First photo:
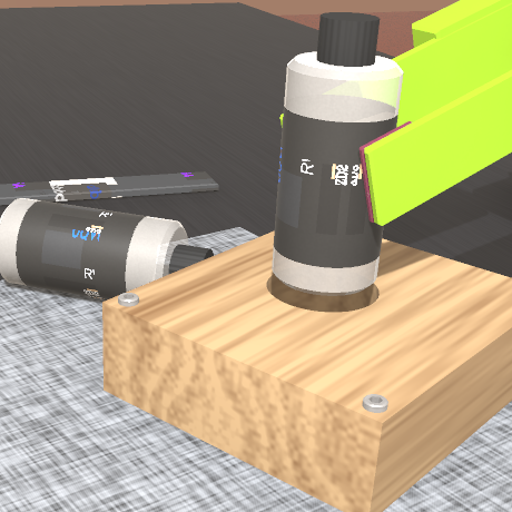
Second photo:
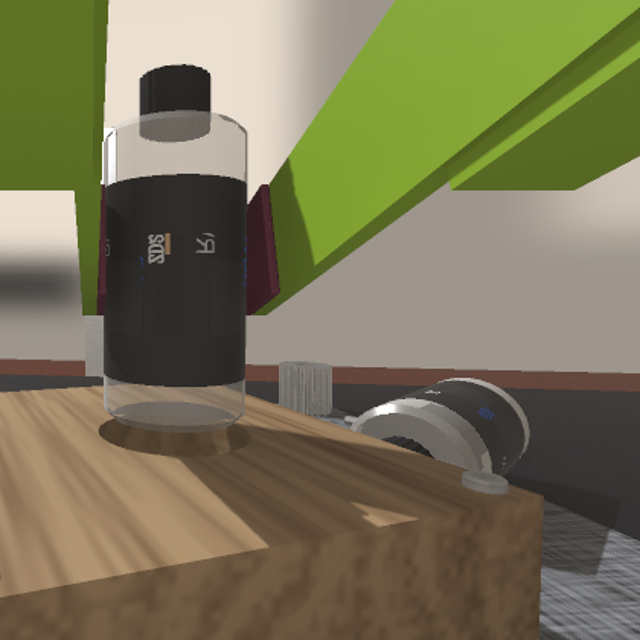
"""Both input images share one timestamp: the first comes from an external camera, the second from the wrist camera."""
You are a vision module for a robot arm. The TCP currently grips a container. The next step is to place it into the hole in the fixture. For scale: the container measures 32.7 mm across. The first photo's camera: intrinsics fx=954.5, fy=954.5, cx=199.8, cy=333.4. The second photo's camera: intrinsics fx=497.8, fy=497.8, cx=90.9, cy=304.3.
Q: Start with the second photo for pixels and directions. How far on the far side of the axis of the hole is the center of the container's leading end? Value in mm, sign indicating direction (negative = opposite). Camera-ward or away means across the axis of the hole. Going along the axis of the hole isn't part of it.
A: 0.1
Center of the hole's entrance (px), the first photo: [322, 287]
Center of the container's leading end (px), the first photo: [323, 276]
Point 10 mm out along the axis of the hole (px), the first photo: [325, 258]
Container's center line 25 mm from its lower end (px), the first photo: [331, 200]
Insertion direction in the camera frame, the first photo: [-0.04, 0.89, 0.45]
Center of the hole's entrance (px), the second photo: [172, 431]
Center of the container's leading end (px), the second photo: [172, 414]
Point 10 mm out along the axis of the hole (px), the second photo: [172, 389]
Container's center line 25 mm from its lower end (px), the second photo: [173, 309]
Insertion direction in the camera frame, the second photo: [0.00, 1.00, 0.04]
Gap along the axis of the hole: 3.9 mm
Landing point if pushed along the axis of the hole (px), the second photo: [172, 431]
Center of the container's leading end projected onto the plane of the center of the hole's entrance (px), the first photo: [322, 287]
